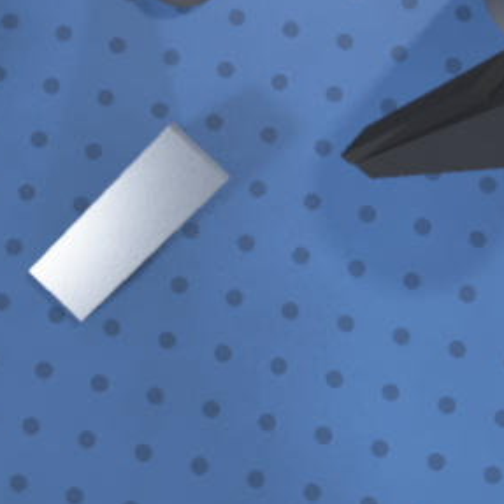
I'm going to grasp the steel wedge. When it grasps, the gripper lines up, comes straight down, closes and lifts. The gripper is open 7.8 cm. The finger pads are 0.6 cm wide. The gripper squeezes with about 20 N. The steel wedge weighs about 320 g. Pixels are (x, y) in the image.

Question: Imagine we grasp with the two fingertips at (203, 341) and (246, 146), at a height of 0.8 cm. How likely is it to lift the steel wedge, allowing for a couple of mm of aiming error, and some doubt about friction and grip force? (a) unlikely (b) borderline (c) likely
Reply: a
